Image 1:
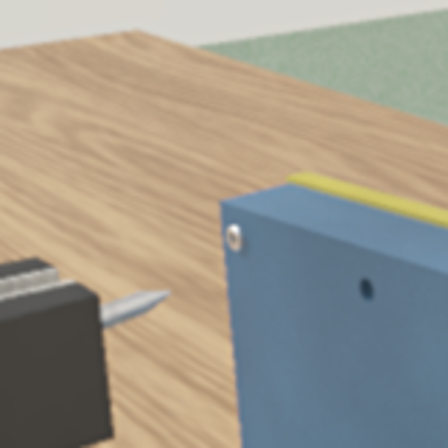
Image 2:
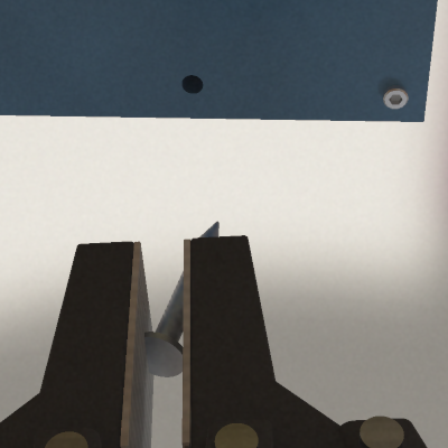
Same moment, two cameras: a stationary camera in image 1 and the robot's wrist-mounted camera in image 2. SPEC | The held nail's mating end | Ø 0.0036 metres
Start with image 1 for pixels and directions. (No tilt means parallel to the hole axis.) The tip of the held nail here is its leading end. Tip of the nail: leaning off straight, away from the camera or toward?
Away

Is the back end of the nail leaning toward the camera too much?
Yes

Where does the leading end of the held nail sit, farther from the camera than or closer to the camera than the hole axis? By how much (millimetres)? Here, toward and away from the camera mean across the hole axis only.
4.4 mm farther

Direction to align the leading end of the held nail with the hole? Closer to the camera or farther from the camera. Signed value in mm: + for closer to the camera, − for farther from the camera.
4.4

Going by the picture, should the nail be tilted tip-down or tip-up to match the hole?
tip-down

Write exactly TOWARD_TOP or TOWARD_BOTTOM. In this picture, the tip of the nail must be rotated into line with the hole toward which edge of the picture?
TOWARD_BOTTOM

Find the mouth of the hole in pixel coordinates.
(366, 289)

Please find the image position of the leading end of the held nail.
(170, 292)

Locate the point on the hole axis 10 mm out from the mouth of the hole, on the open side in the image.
(315, 306)

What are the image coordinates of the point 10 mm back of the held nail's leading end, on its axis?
(117, 312)

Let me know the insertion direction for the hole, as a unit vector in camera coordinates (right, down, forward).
[0.68, -0.19, 0.71]

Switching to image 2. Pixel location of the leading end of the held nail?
(217, 222)

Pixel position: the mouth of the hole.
(192, 84)

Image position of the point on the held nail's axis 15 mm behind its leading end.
(189, 286)

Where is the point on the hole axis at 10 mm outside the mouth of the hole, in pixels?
(185, 115)

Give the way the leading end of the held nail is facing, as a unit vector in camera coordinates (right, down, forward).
[0.27, -0.63, 0.73]

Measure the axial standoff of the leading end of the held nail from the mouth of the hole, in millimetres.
30.7

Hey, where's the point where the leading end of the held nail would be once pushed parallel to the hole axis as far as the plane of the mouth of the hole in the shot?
(234, 115)

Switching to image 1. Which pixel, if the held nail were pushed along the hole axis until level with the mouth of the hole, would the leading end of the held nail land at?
(336, 243)

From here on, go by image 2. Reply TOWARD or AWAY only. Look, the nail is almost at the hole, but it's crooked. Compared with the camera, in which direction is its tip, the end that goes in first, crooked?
TOWARD

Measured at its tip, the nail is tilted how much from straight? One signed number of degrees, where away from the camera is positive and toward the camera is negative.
-2°
